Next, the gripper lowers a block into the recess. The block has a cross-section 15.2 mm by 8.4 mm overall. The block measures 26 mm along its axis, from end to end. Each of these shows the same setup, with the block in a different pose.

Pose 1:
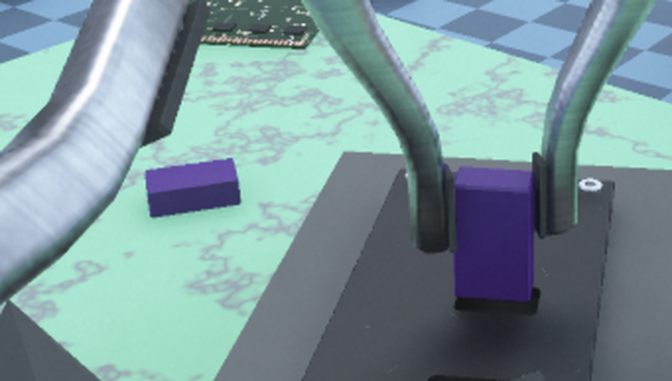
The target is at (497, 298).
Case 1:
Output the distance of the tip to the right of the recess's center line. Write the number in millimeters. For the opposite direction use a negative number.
-1
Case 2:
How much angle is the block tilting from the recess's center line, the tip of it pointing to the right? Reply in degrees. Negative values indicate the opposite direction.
0
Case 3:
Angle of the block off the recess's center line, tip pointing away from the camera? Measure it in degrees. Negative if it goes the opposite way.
0
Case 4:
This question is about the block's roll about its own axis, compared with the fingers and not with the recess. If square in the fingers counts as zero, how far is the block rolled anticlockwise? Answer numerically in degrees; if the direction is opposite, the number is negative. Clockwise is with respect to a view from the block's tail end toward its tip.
-23
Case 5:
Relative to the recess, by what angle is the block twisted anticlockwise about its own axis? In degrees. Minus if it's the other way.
0
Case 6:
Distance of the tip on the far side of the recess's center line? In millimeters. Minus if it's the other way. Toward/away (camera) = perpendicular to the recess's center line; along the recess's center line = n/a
0

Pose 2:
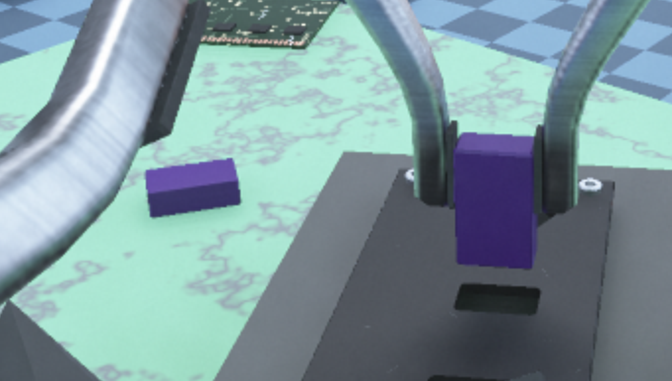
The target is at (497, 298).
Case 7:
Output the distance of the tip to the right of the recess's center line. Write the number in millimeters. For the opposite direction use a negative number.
0
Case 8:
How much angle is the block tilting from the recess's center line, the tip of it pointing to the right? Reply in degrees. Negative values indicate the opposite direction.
0
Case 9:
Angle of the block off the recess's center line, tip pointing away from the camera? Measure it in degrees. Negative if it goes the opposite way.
0
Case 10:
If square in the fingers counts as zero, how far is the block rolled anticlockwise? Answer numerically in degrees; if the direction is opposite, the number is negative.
0
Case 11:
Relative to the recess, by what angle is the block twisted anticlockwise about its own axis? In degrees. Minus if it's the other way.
0
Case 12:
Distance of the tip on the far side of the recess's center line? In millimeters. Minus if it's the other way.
0

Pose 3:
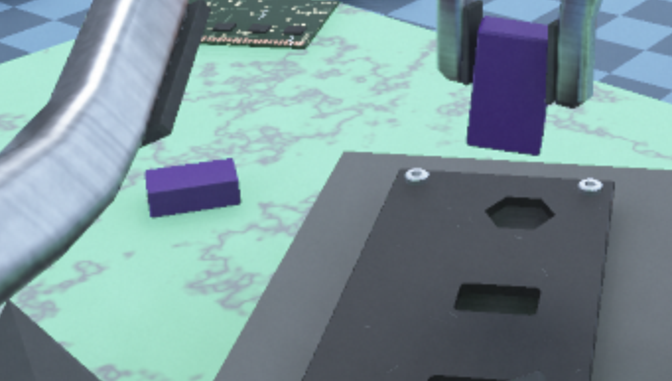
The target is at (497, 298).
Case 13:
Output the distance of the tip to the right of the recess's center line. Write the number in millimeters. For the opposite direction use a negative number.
2
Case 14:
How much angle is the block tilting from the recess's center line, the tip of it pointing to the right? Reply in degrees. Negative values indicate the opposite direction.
-7
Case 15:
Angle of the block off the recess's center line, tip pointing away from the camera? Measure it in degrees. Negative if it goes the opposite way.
1
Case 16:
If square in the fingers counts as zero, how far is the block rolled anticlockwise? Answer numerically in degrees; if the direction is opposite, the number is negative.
23
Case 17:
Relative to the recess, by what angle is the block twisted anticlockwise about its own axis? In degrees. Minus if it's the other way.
2
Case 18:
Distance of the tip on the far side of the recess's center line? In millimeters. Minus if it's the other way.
15
